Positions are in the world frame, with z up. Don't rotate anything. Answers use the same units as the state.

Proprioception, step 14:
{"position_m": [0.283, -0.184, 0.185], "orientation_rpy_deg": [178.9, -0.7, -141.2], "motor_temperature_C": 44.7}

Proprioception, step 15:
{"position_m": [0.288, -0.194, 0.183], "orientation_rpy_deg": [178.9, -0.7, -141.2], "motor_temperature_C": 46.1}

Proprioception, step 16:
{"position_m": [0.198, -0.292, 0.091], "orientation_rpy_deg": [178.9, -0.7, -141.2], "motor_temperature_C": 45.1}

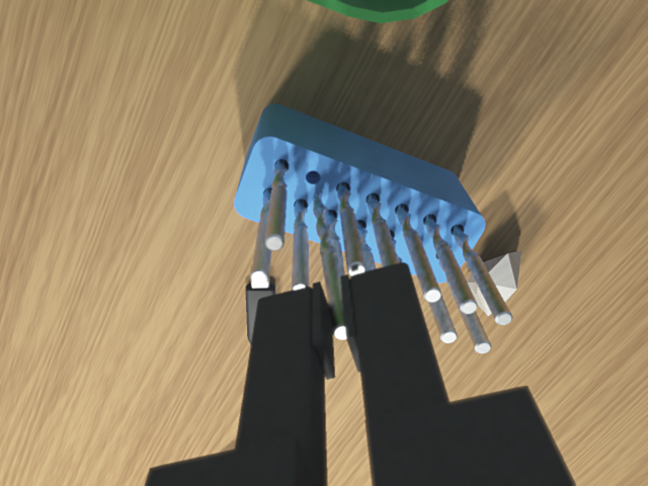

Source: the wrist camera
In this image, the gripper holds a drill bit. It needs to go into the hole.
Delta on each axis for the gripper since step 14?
[-0.085, -0.108, -0.094]
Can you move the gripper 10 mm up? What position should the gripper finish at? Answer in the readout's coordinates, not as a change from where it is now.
[0.198, -0.292, 0.101]
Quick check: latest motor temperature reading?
45.1 C
